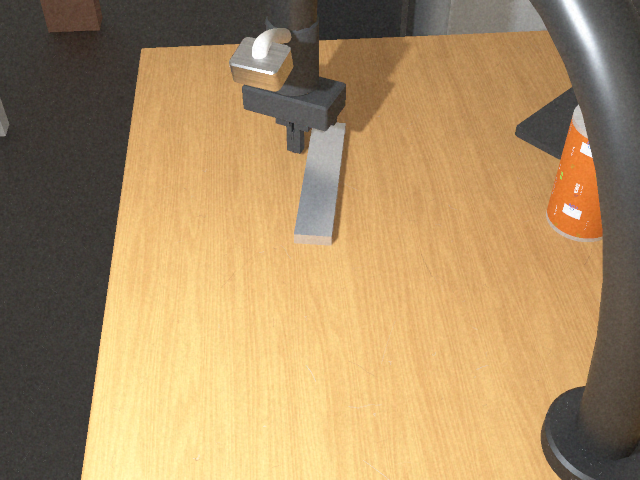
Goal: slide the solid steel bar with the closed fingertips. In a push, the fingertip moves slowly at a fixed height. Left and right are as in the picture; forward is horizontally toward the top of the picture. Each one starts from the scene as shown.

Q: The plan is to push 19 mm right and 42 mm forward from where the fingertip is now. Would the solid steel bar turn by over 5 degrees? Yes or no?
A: No

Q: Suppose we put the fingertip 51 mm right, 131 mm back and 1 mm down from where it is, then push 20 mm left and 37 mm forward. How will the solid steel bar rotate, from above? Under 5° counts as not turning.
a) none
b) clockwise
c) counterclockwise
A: b

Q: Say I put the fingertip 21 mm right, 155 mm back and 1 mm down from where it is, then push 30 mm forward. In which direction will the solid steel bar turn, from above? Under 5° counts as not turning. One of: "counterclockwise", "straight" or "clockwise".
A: straight

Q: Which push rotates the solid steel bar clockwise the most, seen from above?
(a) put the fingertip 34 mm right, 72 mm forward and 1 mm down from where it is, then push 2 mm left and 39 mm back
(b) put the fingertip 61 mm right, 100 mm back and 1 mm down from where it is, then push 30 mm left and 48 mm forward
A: (b)

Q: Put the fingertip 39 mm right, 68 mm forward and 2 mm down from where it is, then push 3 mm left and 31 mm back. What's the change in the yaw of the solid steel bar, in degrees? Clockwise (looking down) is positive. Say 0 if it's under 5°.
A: 0
